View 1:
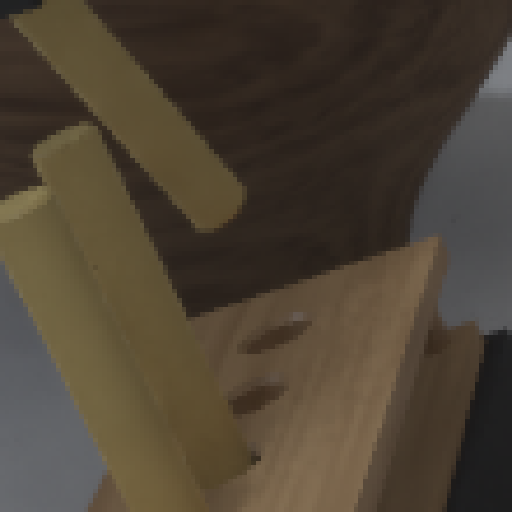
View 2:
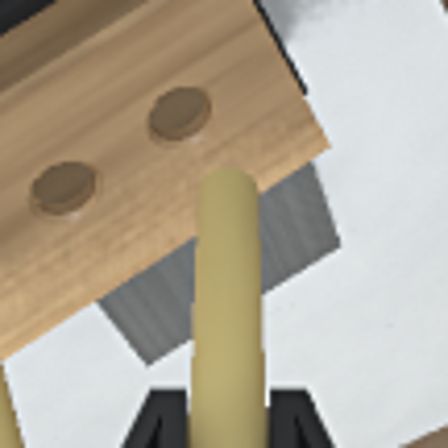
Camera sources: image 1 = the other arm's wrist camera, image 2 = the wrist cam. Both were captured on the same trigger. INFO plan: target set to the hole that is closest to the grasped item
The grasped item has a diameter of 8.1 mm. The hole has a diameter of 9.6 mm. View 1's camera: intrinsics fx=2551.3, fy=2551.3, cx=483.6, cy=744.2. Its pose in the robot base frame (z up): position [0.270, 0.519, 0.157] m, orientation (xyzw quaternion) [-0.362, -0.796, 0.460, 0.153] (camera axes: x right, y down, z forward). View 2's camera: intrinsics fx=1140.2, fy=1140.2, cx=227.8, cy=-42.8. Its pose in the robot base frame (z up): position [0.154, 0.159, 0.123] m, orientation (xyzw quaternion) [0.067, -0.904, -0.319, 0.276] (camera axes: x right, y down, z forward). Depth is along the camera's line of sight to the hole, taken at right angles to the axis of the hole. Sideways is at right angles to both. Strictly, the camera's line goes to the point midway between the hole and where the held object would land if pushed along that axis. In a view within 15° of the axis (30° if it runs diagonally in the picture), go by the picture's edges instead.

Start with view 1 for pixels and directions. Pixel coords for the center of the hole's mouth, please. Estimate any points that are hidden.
(277, 332)
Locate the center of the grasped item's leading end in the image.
(222, 209)
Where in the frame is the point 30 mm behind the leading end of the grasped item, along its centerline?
(76, 44)
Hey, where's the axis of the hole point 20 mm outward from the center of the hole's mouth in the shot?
(215, 196)
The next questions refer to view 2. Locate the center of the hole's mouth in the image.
(183, 117)
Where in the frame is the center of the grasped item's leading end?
(228, 189)
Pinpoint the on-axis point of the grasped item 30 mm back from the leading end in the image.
(228, 359)
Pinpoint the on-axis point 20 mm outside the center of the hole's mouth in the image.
(232, 199)
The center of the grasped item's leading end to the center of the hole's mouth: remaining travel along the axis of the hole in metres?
0.0180 m
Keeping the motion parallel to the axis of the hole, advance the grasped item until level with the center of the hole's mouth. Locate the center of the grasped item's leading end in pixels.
(184, 116)
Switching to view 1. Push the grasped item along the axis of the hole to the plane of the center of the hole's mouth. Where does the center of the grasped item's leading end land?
(278, 331)
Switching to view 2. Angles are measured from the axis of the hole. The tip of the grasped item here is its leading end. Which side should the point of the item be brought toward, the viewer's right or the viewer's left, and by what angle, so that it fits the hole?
The viewer's left, 19°
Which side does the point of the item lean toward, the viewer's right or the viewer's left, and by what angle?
The viewer's right, 19°
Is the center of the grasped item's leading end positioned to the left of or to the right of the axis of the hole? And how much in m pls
Right, 0.0002 m
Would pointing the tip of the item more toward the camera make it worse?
No
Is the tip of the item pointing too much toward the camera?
No
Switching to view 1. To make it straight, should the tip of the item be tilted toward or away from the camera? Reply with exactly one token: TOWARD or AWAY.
TOWARD
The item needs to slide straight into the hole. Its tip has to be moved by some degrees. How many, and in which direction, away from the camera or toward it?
15 degrees, toward the camera.
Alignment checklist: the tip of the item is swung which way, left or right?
right
